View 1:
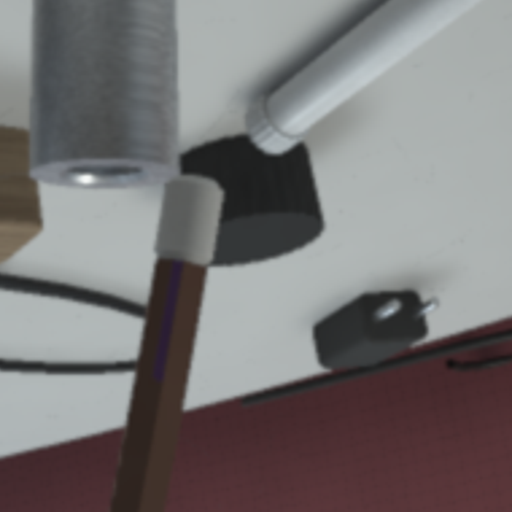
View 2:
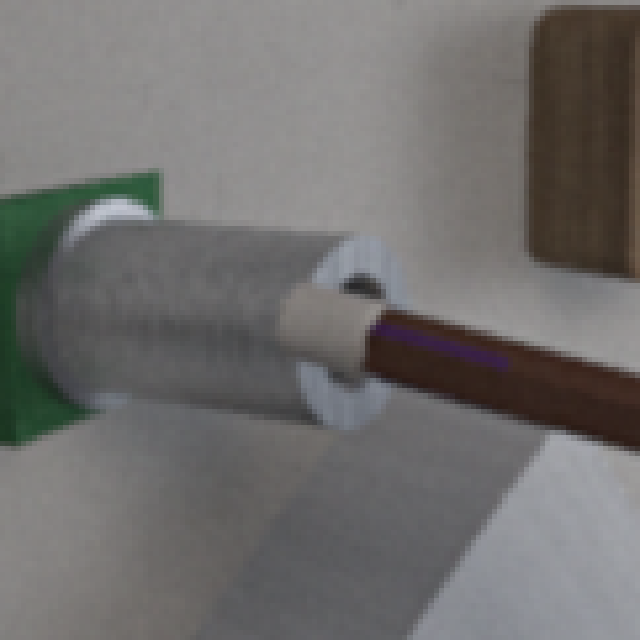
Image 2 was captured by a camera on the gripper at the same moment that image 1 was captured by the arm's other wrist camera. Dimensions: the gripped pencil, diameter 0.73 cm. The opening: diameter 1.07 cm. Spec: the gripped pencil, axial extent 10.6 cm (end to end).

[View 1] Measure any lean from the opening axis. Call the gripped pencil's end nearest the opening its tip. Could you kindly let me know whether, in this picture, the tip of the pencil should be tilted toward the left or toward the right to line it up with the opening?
The tip should be tilted toward the left.
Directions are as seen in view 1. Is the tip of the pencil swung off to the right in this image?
Yes.
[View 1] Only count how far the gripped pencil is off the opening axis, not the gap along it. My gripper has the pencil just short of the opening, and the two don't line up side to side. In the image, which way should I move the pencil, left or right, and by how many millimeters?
Left, 11.7 mm
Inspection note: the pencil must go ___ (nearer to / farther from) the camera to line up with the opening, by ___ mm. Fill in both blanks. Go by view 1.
Farther from, 8.6 mm
